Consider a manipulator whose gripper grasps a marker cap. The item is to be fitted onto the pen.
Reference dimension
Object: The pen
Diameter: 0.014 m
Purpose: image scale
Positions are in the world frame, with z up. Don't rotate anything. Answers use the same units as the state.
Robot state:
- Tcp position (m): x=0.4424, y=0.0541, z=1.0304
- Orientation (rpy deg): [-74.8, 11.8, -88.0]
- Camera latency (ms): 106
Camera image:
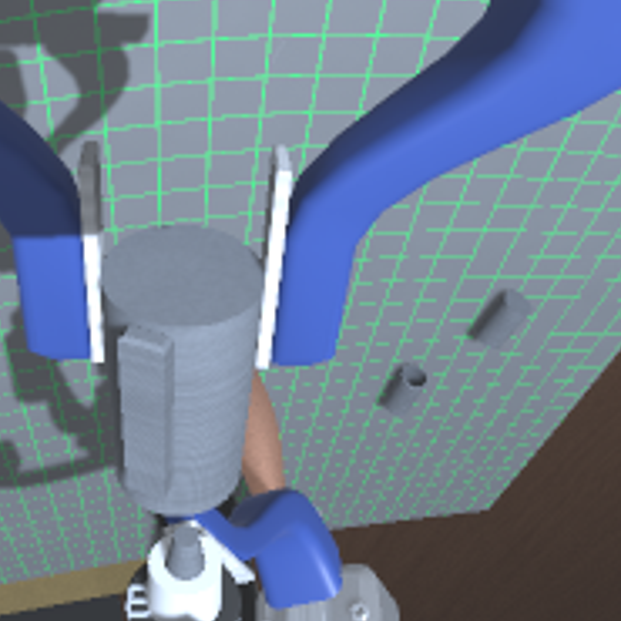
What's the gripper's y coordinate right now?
0.0541 m
